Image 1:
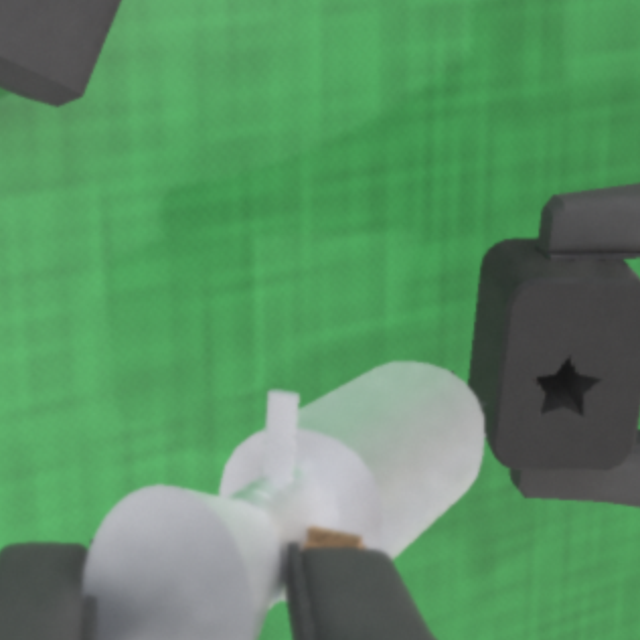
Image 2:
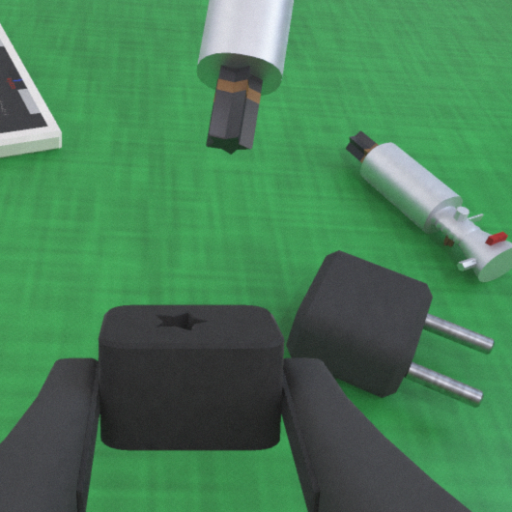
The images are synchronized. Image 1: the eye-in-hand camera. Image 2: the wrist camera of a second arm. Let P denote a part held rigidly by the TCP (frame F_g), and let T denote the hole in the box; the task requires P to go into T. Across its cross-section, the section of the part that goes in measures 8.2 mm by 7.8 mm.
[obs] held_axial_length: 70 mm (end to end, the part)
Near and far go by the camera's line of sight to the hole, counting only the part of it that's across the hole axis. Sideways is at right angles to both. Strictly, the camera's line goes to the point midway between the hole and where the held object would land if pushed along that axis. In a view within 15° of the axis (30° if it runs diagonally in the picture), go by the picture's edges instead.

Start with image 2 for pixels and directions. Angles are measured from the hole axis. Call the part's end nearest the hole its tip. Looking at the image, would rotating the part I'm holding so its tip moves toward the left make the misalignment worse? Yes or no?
Yes
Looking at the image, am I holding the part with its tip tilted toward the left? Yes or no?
Yes
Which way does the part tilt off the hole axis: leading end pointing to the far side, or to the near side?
Near side
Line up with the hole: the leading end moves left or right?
Left
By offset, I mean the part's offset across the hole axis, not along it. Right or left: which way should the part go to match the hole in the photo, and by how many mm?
Left, 7 mm
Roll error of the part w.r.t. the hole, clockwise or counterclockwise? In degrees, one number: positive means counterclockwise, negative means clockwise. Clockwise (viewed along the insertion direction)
0.0
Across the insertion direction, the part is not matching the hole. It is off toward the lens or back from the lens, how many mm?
Back from the lens, 20 mm.
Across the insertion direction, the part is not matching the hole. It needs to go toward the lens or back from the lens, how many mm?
Toward the lens, 20 mm.
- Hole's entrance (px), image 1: (565, 389)
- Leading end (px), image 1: (449, 408)
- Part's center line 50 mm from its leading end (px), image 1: (274, 534)
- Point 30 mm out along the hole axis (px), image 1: (637, 502)
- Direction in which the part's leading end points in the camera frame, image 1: [0.47, -0.16, 0.87]
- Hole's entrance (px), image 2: (180, 320)
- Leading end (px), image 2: (227, 144)
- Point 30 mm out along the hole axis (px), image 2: (181, 118)
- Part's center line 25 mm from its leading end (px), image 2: (248, 17)
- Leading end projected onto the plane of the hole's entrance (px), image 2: (224, 284)
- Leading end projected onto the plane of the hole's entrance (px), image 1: (412, 325)
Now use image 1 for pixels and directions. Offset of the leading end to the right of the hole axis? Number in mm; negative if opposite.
-13
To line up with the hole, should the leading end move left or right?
Right
